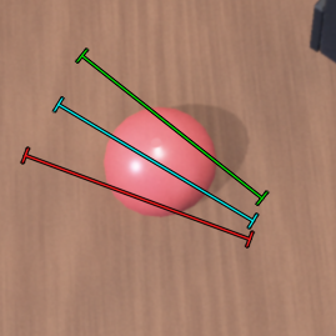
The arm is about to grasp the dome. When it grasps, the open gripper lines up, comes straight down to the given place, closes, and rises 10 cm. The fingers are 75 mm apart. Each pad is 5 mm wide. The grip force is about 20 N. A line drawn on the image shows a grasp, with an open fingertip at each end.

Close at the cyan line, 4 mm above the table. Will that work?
Yes.
